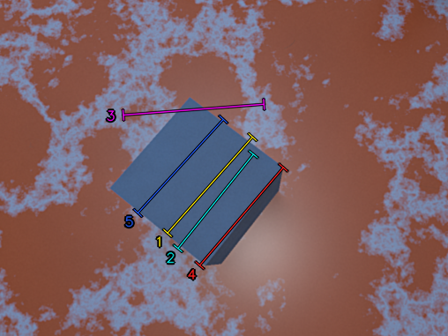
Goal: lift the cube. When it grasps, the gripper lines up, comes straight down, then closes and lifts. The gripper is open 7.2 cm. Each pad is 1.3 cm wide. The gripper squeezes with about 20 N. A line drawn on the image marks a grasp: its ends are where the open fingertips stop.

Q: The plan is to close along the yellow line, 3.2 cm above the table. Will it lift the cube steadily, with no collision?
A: Yes.
